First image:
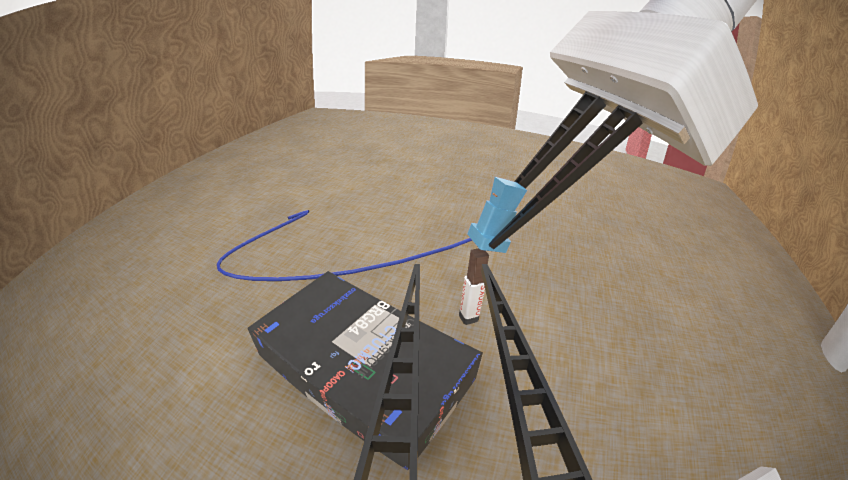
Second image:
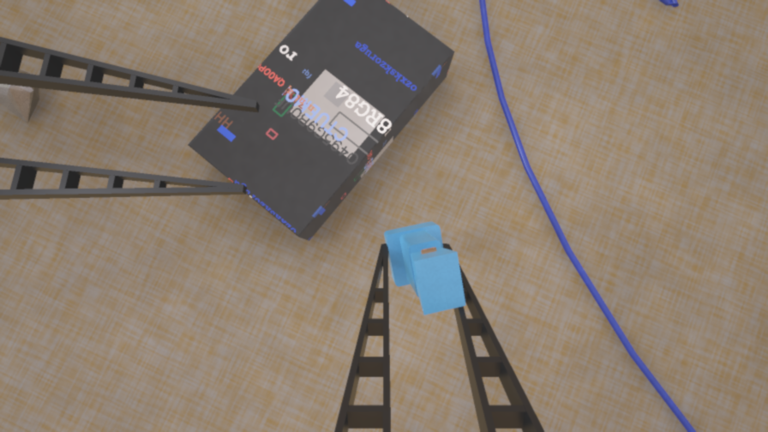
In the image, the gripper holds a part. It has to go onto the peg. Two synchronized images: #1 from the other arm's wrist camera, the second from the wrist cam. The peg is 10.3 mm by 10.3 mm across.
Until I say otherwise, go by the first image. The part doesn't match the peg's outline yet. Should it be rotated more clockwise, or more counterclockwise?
It should be rotated more counterclockwise.
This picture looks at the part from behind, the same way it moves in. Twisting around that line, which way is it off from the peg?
Clockwise.
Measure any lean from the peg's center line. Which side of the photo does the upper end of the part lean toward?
The right.
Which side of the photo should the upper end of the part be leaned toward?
The left.
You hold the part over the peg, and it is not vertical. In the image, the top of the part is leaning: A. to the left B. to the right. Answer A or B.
B
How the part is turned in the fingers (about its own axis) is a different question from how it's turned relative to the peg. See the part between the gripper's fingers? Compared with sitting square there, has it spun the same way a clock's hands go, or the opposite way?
It has spun the opposite way to a clock's hands, by 11°.
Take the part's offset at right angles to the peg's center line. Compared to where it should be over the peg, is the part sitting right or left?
right
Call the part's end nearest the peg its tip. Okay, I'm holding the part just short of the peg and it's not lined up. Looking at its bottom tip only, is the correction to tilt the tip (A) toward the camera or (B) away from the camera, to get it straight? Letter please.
B
